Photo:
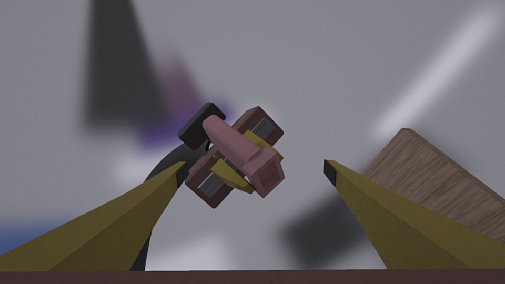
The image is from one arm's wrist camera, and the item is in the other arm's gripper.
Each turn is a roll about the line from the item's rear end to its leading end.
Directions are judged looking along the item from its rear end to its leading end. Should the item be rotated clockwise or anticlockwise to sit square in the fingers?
clockwise

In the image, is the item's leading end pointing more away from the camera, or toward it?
toward
